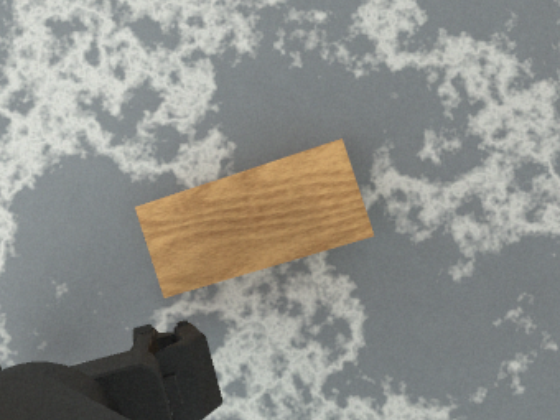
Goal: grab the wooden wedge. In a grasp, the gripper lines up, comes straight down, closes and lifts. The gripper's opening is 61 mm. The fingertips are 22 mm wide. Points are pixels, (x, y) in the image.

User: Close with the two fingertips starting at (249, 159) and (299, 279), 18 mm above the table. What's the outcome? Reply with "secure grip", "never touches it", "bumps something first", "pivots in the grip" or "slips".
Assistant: secure grip
